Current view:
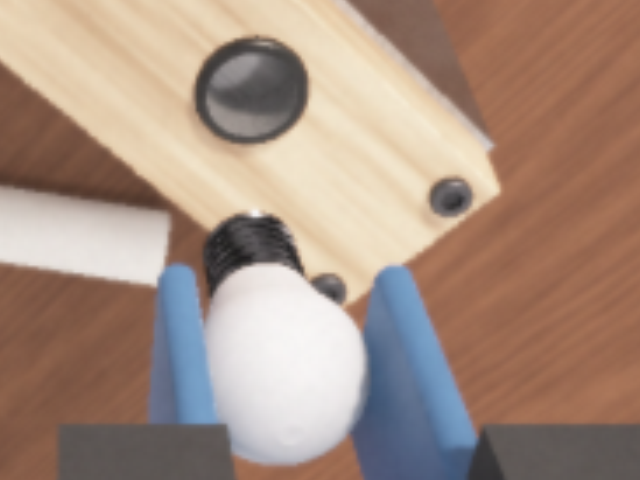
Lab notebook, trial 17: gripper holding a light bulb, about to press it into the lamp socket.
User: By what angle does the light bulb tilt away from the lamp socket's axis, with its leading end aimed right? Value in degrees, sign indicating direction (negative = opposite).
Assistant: -4
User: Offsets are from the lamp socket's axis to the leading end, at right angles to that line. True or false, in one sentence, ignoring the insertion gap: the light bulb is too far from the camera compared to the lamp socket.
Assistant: True, it is too far from the camera.
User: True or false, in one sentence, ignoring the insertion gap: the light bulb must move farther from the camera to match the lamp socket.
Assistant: False, it must not move farther from the camera.
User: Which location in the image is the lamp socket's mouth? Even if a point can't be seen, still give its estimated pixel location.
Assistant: (252, 95)
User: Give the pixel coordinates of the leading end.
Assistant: (248, 248)
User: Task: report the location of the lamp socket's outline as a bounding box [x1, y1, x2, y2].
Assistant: [206, 53, 297, 136]
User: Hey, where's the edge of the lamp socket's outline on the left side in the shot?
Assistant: (206, 102)
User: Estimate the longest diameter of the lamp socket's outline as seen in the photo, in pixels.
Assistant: 92 px
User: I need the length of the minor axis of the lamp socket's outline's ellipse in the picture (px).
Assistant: 81 px
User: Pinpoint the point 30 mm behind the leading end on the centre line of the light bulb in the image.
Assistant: (284, 406)
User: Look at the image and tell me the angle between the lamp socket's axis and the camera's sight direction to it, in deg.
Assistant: 28°
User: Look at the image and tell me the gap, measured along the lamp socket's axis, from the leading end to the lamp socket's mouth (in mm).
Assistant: 34.9 mm
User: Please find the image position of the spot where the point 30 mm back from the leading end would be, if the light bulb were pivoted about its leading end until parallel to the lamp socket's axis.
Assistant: (263, 407)
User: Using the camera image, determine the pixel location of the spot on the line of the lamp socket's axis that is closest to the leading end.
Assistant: (268, 227)
